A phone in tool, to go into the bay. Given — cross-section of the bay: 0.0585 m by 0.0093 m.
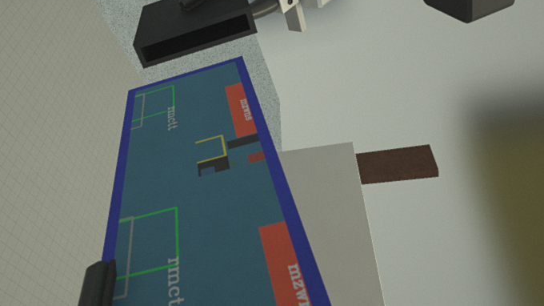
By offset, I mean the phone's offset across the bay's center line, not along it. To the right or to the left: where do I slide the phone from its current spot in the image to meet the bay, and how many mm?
To the right, 4 mm
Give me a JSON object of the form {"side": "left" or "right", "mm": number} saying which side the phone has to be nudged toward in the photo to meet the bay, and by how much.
{"side": "right", "mm": 4}
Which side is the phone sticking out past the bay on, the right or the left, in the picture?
left
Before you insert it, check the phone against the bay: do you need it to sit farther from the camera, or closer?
Closer
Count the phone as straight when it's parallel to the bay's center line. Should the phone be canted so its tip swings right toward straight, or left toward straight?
Right
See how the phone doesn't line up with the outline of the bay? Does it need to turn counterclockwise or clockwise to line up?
counterclockwise
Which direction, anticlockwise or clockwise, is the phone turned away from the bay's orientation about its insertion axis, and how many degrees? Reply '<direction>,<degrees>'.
clockwise,2
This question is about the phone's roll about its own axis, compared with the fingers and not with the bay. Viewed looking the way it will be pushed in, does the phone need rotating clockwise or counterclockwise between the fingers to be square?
clockwise
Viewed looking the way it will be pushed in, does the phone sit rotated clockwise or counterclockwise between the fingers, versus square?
counterclockwise
